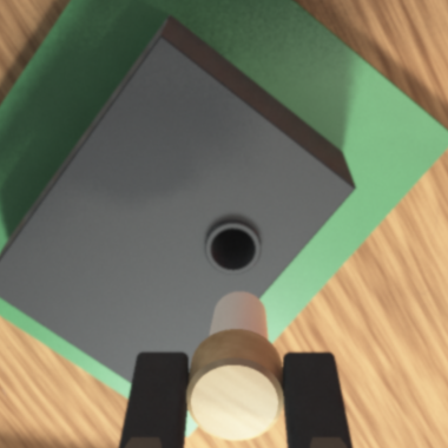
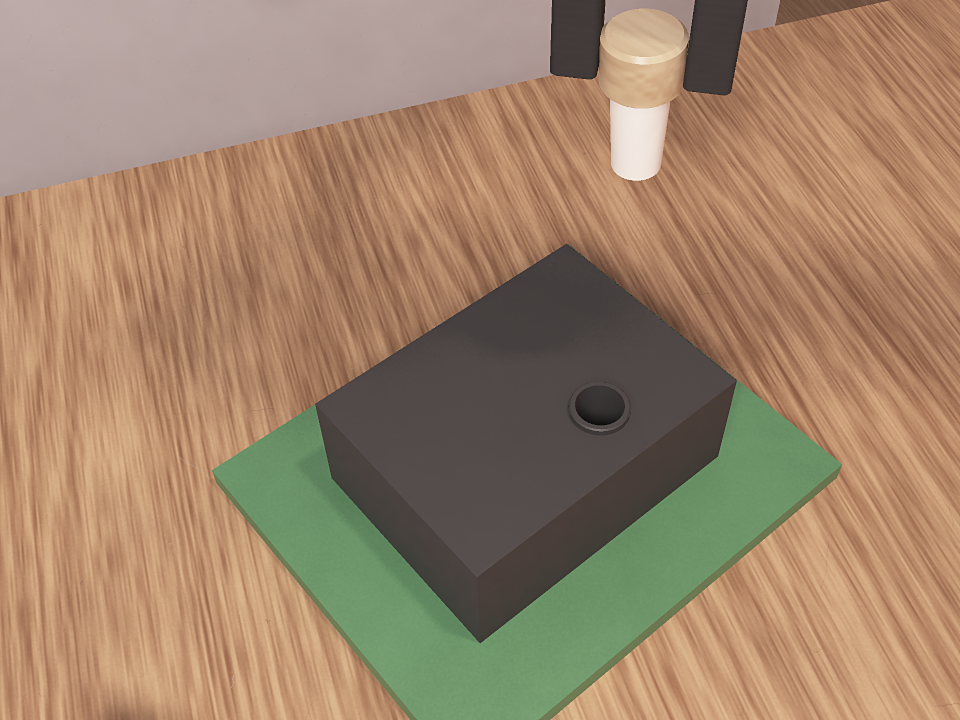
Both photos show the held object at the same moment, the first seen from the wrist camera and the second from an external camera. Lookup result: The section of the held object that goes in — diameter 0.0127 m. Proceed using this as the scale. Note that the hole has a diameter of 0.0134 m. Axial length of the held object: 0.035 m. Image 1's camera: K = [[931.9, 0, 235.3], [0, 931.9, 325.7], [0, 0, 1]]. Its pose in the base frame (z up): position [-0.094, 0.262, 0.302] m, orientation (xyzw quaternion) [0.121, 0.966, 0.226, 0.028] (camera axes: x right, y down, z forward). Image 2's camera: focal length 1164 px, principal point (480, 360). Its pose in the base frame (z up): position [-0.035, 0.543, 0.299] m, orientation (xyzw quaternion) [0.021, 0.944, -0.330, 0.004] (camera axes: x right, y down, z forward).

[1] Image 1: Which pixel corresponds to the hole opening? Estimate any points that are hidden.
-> (233, 249)
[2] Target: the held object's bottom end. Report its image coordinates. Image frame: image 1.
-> (240, 315)
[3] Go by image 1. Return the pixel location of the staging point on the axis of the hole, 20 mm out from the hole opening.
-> (232, 276)
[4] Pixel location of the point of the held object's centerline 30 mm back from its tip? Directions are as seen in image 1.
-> (235, 387)
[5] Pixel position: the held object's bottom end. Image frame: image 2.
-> (636, 163)
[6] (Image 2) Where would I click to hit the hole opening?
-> (599, 405)
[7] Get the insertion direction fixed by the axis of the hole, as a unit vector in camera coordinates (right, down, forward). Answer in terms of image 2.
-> [0.02, 0.62, 0.78]
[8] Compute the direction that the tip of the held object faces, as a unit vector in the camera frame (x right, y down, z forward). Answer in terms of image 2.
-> [0.06, 0.61, 0.79]
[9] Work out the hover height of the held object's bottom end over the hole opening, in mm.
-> 73.7 mm
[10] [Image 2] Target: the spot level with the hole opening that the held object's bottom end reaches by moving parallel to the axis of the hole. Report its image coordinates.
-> (613, 365)
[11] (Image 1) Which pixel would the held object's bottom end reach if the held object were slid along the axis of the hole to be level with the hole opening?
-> (239, 203)
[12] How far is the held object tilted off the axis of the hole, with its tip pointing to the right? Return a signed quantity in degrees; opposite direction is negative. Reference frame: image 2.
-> 2
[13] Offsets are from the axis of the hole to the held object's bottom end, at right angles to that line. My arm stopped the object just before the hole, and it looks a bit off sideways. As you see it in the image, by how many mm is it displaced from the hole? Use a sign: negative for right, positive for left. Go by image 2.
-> -2.6 mm
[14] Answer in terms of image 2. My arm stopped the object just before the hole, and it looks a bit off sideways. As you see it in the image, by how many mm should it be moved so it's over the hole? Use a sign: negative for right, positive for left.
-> +2.6 mm
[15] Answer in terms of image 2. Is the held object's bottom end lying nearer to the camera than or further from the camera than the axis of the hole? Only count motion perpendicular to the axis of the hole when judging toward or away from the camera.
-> further
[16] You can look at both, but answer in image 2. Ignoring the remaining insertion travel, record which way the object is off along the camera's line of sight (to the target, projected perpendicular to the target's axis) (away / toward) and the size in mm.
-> Away, 13.9 mm
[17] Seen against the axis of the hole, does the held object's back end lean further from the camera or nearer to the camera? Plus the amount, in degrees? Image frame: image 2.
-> nearer, 1 degree
